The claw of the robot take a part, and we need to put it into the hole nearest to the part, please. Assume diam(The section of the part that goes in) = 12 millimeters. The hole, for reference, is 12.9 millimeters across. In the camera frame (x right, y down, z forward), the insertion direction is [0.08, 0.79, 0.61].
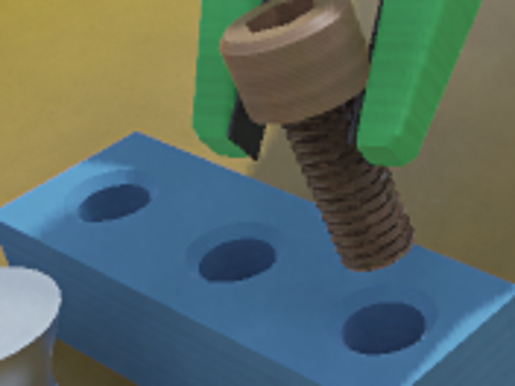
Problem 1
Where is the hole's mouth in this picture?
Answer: [381, 318]
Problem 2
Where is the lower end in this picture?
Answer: [379, 250]
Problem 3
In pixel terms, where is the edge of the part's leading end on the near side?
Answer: [381, 269]
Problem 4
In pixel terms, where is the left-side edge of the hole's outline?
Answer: [339, 325]
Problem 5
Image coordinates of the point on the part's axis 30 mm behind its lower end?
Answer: [303, 68]
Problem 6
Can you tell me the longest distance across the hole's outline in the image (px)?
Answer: 86 px
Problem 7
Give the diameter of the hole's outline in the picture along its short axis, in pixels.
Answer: 53 px
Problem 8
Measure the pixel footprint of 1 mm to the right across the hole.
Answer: 6.7
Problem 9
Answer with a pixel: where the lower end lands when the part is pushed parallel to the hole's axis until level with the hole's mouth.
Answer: [388, 301]
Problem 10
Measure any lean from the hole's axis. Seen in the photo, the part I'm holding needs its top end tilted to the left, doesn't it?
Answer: No
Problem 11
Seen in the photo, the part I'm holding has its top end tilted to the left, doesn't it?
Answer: Yes
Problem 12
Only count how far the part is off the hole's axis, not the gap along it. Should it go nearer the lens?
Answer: Yes
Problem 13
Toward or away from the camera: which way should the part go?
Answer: Toward the camera
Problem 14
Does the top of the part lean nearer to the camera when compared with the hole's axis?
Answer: no
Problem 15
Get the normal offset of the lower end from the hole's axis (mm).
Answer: 4 mm
